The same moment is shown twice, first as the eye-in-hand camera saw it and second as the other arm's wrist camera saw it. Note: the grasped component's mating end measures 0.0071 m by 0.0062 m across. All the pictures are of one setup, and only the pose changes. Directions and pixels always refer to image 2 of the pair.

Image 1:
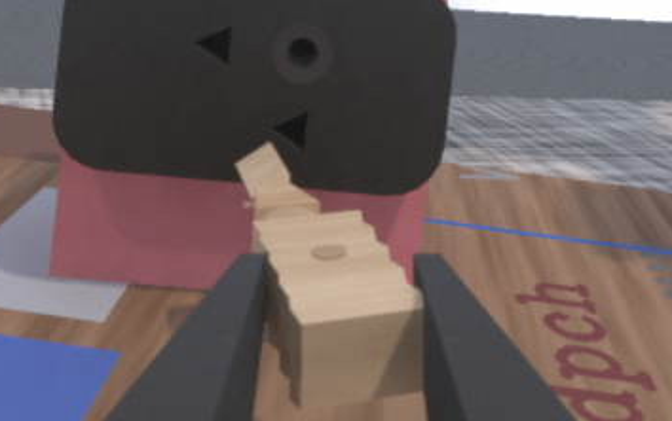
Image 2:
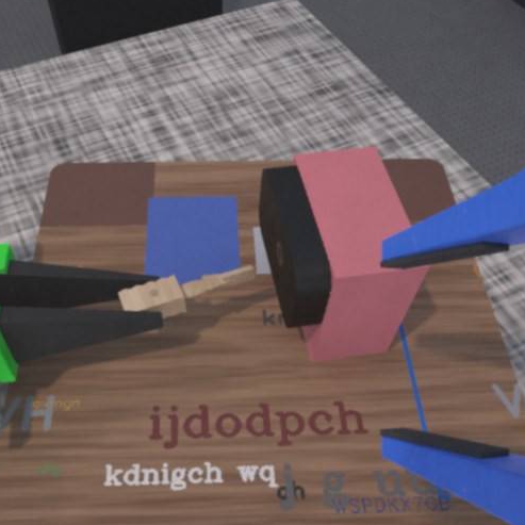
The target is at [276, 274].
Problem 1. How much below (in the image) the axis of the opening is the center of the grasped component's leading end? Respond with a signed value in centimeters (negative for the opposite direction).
-0.3

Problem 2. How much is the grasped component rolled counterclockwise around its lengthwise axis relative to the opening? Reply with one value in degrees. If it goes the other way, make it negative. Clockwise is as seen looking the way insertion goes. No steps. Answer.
6

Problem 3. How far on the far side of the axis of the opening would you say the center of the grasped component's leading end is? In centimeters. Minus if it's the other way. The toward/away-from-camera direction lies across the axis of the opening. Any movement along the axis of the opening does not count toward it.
0.6
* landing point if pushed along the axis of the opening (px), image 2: [273, 268]
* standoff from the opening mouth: 1.0 cm

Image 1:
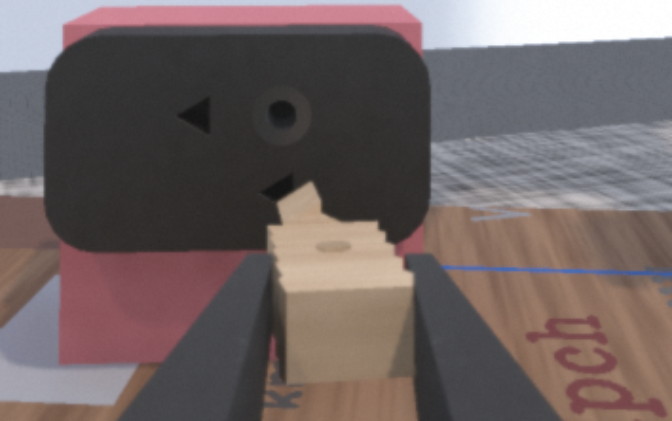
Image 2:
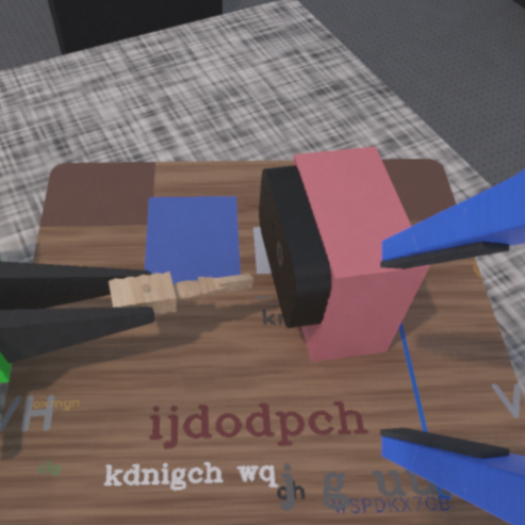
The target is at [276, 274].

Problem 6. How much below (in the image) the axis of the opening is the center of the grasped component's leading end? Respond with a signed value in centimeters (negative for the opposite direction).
0.1

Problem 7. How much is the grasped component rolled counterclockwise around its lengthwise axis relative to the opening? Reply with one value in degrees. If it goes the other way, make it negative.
0

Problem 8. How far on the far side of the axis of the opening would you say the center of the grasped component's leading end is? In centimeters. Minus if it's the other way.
-0.4
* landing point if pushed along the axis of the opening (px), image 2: [278, 276]
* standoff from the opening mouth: 1.3 cm

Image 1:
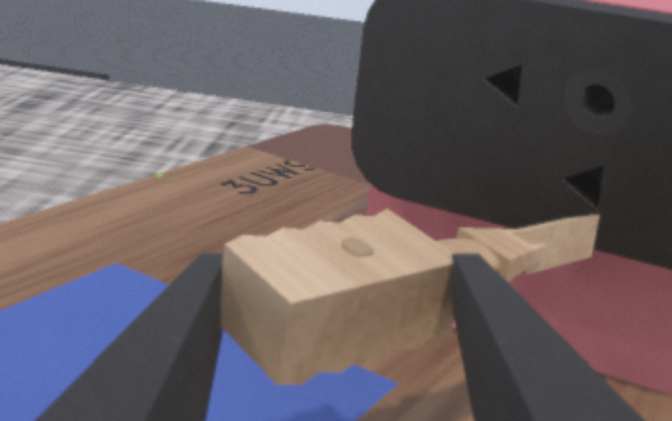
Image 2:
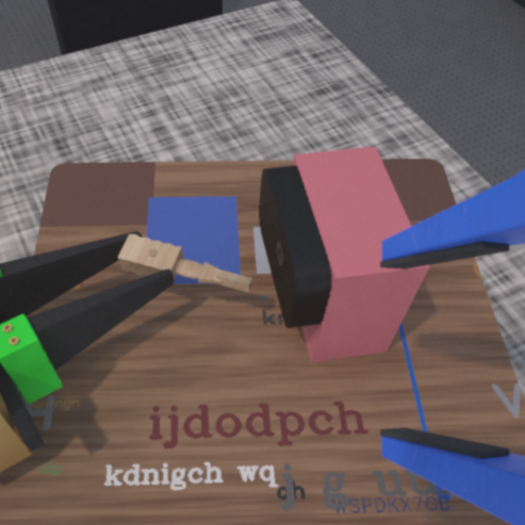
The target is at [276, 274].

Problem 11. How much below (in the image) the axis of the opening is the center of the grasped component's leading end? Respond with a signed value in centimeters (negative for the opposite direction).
0.4

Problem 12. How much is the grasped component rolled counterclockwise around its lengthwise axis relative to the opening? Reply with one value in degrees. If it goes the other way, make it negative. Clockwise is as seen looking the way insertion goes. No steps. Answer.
-5

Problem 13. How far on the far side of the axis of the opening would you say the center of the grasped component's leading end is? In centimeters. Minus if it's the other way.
0.1
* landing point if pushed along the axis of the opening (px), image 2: [277, 281]
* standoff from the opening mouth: 1.3 cm

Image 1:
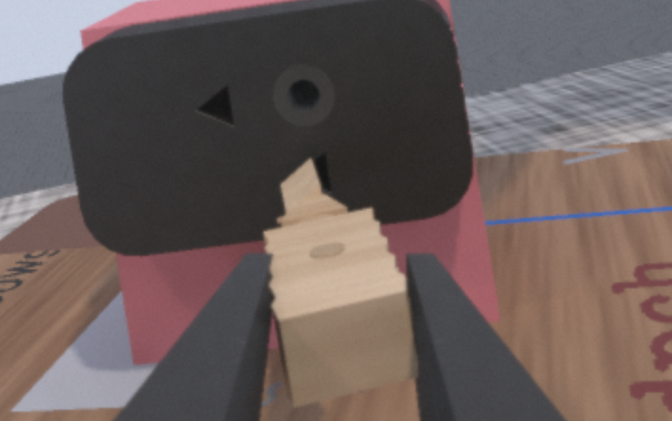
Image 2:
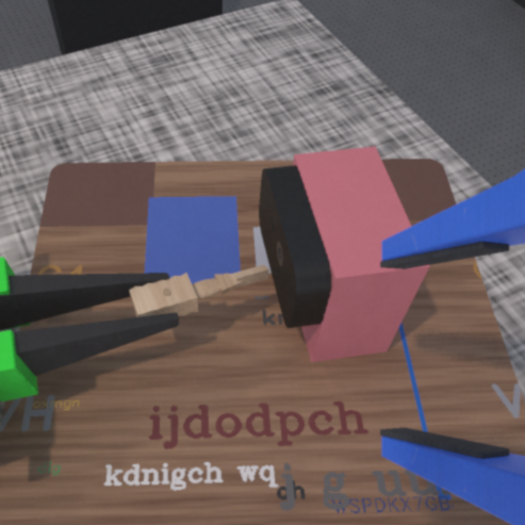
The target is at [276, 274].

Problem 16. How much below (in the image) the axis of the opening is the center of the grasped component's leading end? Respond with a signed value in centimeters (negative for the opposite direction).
-0.2

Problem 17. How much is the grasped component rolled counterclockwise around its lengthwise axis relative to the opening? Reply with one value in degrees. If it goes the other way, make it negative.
1

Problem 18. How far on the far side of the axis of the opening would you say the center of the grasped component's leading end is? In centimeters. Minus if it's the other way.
0.0
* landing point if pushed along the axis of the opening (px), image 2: [276, 269]
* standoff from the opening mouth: 0.5 cm

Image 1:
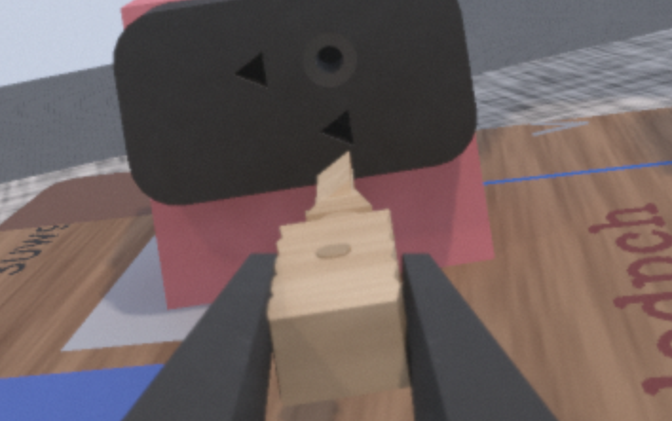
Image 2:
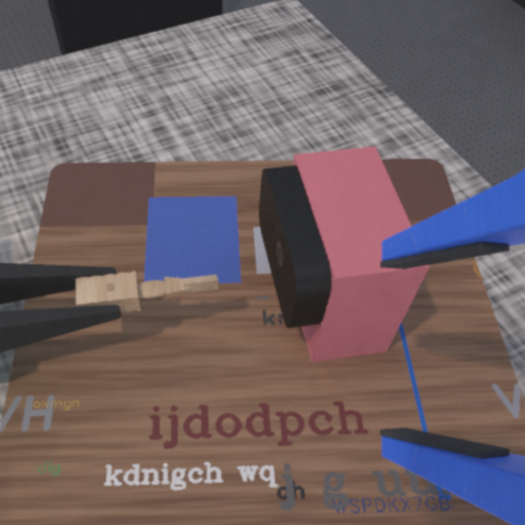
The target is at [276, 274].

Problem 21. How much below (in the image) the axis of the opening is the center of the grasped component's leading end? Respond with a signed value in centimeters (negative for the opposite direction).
0.0

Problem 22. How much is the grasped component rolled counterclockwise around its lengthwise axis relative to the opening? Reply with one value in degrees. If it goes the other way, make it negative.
0

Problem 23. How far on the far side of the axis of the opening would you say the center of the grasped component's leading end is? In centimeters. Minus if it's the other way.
0.0
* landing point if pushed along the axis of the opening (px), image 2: [277, 274]
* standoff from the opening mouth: 2.9 cm

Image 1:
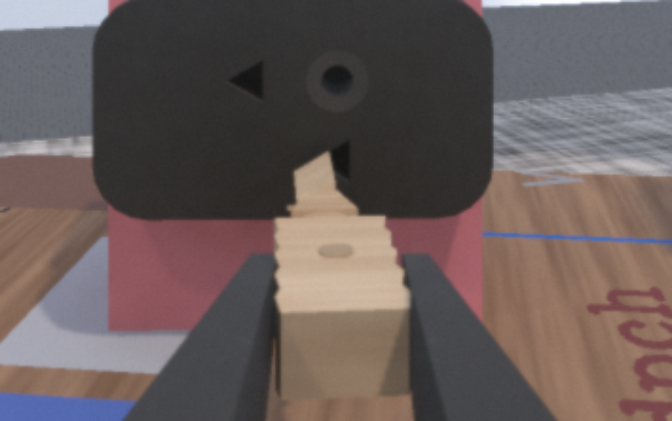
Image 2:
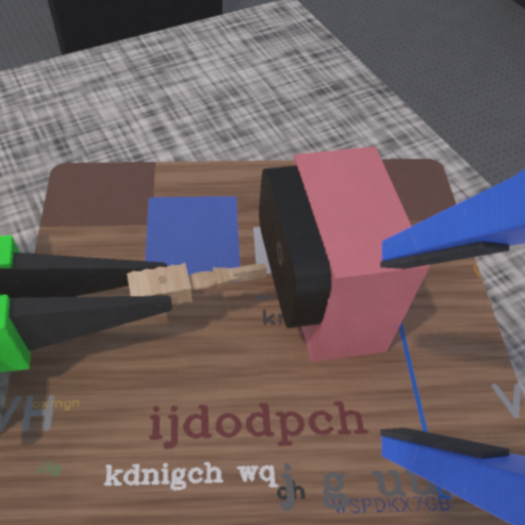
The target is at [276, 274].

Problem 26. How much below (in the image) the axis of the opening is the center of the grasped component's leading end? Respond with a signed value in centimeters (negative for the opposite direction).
-0.3

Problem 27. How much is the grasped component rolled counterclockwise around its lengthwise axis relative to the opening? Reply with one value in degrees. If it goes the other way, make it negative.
0

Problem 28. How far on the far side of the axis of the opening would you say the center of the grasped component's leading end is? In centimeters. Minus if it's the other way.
0.3
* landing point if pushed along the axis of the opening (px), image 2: [275, 268]
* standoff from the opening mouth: 0.5 cm
